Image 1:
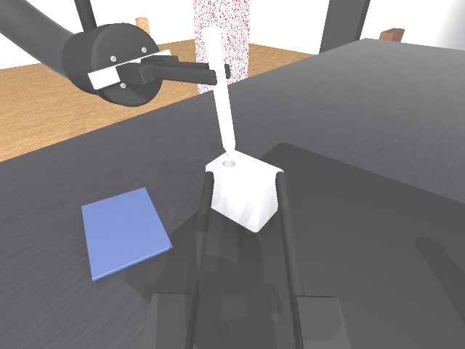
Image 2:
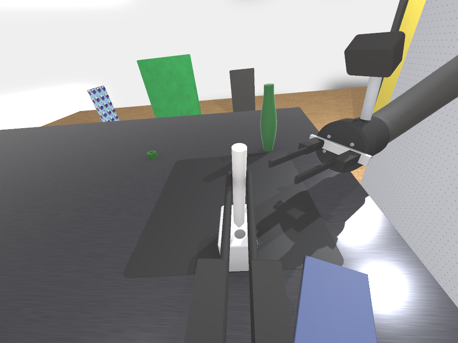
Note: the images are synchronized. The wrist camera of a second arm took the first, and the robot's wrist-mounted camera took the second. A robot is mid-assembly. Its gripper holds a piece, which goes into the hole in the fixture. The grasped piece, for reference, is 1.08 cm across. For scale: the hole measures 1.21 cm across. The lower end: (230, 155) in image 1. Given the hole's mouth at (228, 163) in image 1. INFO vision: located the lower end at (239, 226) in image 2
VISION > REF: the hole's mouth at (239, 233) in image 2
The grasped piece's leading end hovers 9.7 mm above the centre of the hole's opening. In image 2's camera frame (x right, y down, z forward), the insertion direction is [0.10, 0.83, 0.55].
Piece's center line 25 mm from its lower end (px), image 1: (226, 129)
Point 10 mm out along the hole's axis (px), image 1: (228, 154)
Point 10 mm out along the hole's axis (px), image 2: (239, 227)
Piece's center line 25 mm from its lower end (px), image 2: (239, 212)
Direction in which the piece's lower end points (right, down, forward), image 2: [0.03, 0.75, 0.66]
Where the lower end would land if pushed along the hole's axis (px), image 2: (239, 232)
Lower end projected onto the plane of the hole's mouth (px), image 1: (230, 164)

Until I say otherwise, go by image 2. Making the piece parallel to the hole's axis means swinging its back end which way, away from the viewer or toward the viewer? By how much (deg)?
Away, 8 degrees

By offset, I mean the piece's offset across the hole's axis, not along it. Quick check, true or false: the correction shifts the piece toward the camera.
True

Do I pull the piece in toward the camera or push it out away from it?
Pull it in toward the camera, 2 mm.

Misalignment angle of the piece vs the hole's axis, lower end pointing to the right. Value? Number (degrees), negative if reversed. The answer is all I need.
-4

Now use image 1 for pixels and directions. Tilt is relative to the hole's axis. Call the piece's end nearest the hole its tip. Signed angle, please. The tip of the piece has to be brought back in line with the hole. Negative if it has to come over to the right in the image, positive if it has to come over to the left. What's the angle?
9°

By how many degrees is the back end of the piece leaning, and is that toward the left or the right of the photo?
9°, toward the left.
